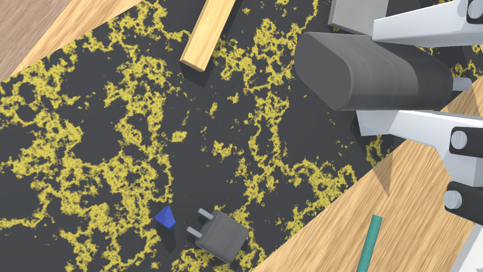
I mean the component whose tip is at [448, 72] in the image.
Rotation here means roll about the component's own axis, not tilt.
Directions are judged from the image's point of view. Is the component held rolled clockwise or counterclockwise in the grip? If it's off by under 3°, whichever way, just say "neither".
clockwise
